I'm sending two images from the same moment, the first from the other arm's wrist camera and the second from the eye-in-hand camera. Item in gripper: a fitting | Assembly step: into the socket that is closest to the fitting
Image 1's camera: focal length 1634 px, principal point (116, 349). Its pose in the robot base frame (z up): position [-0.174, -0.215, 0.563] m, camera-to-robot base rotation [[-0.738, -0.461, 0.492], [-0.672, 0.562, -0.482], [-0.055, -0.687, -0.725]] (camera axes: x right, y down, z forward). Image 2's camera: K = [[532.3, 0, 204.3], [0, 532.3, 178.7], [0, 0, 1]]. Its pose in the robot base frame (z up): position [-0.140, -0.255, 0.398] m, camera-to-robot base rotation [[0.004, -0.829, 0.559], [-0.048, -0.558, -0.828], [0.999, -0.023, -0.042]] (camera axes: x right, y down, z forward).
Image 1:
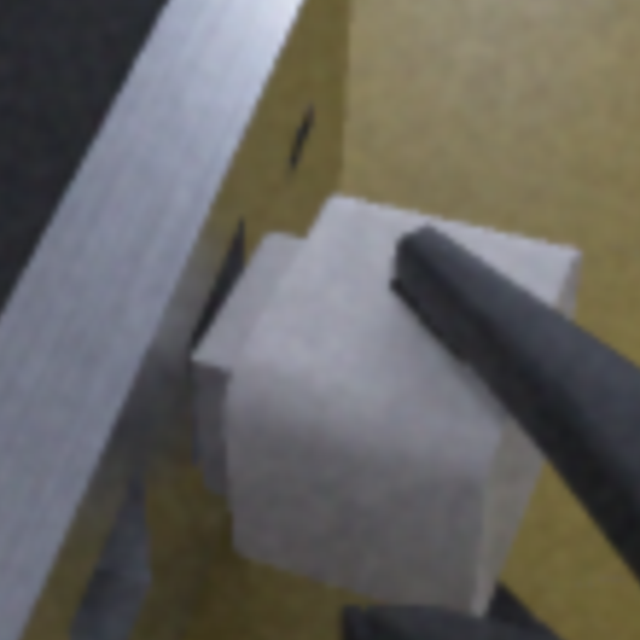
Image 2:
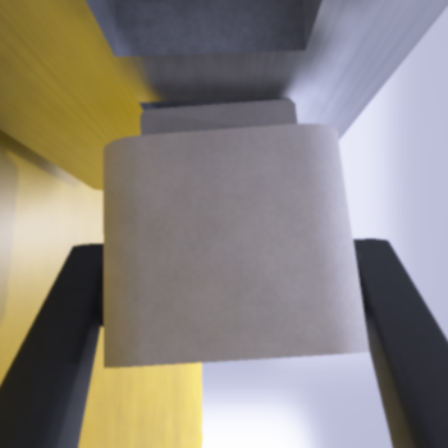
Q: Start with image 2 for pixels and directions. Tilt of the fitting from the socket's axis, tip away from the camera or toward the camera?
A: away

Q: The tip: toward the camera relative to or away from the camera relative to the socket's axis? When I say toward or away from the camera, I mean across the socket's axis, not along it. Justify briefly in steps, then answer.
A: Image 2: tip at (218, 132), socket at (215, 121)
Image 1: tip at (233, 360), socket at (218, 342)
Let g be the gap along the axis, d the offset away from image 2's camera, and s the offset to the right in image 2
s ≈ 0.6 mm
In image 2 it looks 2.1 mm out along the axis: 0.96 g + 0.29 d = 2.1
In image 1 it looks 2.1 mm across the axis (down is positive): -0.73 d - 0.69 s = 2.1
Solving: g = 3.2 mm, d = -3.4 mm
Answer: toward

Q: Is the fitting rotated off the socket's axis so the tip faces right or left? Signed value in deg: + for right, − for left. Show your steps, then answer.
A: Tip at (218, 132)
30 mm back along its center line: (230, 289)
If it were straight, that would be at (222, 291)
The difference has a component of 7.8 px right
At about 5.58 px/mm, that's 7.8 / 5.58 = 1.4 mm
Its tail end leans asin(1.4 / 30) = 3° that way, so its tip points left
Answer: -3
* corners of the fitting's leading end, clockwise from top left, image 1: (264, 237), (270, 362), (203, 482), (191, 358)
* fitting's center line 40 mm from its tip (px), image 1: (517, 438)
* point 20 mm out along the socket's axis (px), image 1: (358, 370)
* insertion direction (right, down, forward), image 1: [-0.95, -0.20, 0.26]
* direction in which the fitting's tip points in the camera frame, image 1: [-0.89, -0.25, 0.37]
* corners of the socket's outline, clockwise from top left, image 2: (138, 102), (289, 97), (276, 137), (158, 140)
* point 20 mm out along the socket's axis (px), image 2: (217, 221)
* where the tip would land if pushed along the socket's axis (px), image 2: (218, 116)
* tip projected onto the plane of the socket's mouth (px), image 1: (211, 356)
